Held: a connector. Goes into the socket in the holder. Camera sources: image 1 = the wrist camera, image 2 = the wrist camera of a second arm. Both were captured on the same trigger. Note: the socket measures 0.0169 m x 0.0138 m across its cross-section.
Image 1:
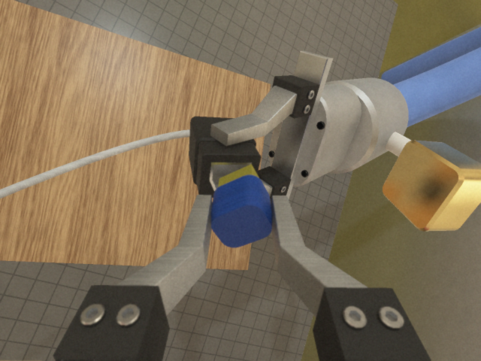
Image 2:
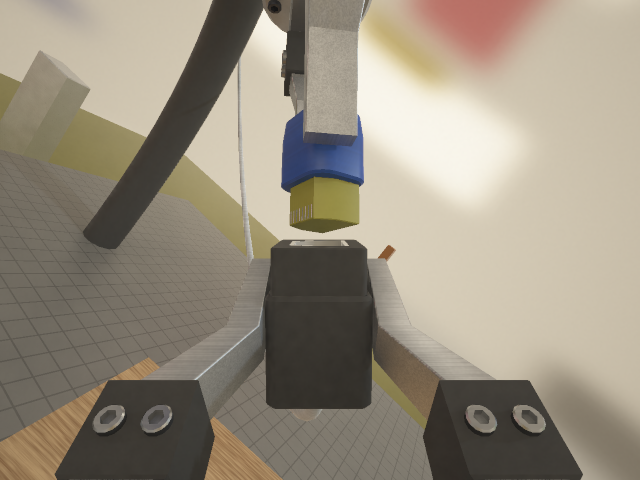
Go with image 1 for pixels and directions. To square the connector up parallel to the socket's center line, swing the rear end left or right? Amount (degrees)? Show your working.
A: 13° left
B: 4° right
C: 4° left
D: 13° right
Leading end at (241, 182)
30 mm back along its center line: (241, 226)
If it were straight, that would be at (261, 227)
The difference has a component of 17.8 px left
At about 2.67 px/mm, that's 17.8 / 2.67 = 6.7 mm
Its rear end leans asin(6.7 / 30) = 13° that way, so its leading end points right
So: D
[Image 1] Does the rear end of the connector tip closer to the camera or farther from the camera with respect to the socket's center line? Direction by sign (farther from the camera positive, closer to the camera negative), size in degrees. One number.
-7
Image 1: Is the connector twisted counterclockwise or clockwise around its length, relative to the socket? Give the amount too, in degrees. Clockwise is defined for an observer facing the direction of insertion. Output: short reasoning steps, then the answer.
Across its leading end, its midline runs from (226, 188) to (257, 175)
Matched to the socket, that would run from (224, 179) to (259, 184)
So it's rolled about 36° counterclockwise
So: counterclockwise, 36°
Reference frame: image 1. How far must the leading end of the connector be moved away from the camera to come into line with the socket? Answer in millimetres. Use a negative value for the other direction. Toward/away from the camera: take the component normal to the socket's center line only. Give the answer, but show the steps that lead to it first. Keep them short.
Image 1: leading end at (241, 182), socket at (229, 177)
Image 2: leading end at (321, 226), socket at (318, 243)
Let g be the gap along the axis, d the offset away from image 1's camera, and s the offset to the right in image 1
s ≈ 4.5 mm
In image 1 it looks 4.1 mm out along the axis: 0.59 g + 0.8 d - 0.02 s = 4.1
In image 2 it looks 4.7 mm out along the axis: 1.0 g - 0.04 d - 0.08 s = 4.7
Solving: g = 5.1 mm, d = 1.5 mm
So: -1.5
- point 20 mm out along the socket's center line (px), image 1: (239, 203)
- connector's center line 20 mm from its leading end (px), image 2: (321, 158)
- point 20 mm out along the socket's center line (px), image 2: (318, 173)
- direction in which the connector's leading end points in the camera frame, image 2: [-0.01, 0.98, -0.19]
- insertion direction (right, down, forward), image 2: [0.00, 1.00, 0.07]
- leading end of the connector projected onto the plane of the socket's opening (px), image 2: (321, 244)
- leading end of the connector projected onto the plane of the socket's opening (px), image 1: (239, 175)
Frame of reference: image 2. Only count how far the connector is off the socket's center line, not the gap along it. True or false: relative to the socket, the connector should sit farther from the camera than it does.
True
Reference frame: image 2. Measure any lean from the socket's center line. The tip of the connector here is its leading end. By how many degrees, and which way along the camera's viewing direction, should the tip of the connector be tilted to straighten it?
15° away from the camera
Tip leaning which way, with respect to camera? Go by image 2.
Toward the camera.
